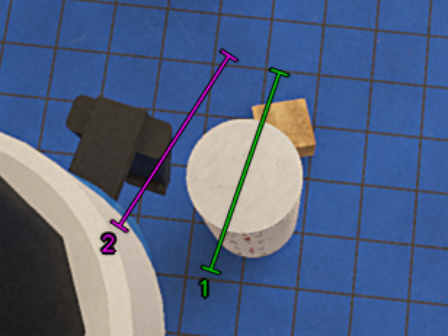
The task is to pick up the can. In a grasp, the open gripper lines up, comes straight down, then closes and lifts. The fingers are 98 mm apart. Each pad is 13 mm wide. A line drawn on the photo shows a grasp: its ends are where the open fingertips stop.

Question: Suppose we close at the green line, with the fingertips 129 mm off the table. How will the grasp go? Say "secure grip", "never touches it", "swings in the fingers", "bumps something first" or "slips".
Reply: secure grip
